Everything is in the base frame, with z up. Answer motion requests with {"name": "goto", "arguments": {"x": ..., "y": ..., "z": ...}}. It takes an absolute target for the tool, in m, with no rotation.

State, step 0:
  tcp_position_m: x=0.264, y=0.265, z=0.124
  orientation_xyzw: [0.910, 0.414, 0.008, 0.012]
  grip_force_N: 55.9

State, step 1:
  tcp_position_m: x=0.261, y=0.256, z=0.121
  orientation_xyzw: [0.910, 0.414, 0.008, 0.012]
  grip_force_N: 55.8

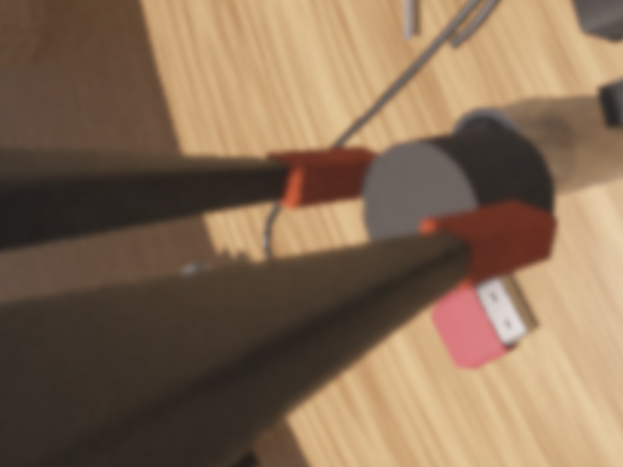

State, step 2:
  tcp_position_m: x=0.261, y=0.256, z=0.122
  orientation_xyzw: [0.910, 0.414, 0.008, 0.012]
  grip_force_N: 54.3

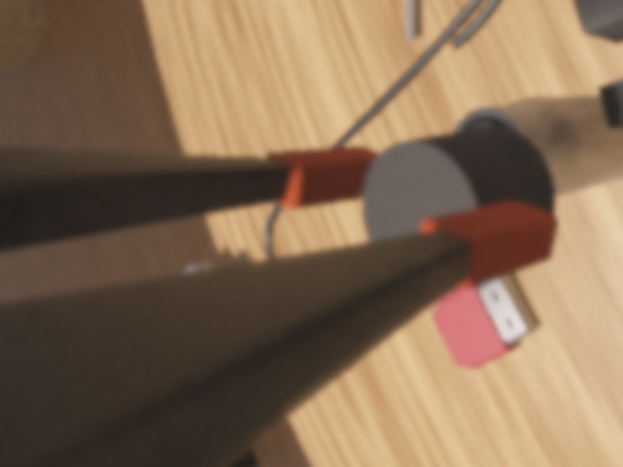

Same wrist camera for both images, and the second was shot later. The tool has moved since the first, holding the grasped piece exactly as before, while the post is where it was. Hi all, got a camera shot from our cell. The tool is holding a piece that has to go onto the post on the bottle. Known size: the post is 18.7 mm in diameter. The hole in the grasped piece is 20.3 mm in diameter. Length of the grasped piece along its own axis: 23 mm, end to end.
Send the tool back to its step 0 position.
{"name": "goto", "arguments": {"x": 0.264, "y": 0.265, "z": 0.124}}
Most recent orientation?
[0.910, 0.414, 0.008, 0.012]
